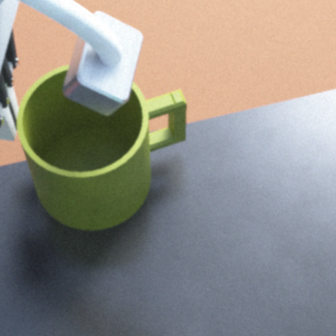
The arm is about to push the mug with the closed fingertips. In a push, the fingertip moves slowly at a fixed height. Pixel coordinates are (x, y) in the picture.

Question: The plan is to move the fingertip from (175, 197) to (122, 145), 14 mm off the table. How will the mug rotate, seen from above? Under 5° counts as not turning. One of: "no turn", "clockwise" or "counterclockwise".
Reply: counterclockwise
